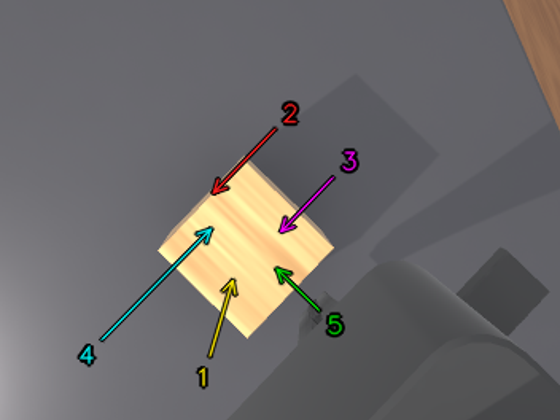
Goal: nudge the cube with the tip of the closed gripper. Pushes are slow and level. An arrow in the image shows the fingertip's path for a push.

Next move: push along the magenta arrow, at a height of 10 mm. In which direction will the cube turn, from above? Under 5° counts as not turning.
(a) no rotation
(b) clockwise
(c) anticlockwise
b
